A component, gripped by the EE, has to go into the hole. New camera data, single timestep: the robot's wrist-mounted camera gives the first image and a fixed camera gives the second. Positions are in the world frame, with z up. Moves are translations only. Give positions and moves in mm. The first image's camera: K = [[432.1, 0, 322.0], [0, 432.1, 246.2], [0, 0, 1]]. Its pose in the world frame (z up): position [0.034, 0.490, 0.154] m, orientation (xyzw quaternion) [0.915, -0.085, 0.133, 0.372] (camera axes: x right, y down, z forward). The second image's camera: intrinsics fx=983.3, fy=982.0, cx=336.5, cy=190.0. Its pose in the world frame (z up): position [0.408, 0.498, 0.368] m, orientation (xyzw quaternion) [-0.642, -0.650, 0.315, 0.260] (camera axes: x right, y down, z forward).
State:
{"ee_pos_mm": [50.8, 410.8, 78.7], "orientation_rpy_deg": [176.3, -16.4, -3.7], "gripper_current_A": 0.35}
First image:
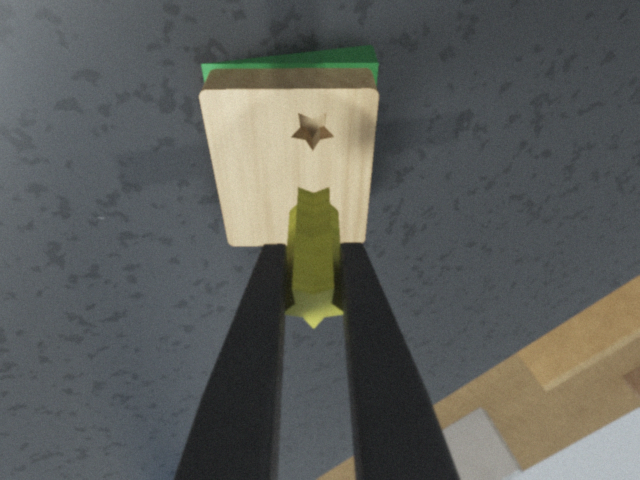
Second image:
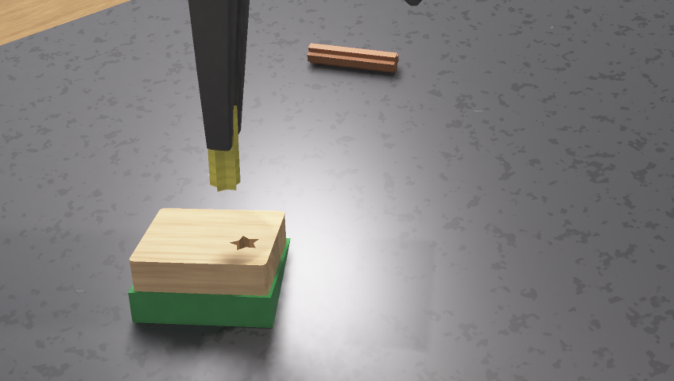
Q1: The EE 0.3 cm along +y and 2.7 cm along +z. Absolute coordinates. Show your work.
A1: Now at [50.8, 410.8, 78.7]
Move by [0.0, 3.0, 27.0]
x: 50.8 + 0.0 = 50.8
y: 410.8 + 3.0 = 413.8
z: 78.7 + 27.0 = 105.7
Answer: [50.8, 413.8, 105.7]
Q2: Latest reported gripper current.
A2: 0.35 A
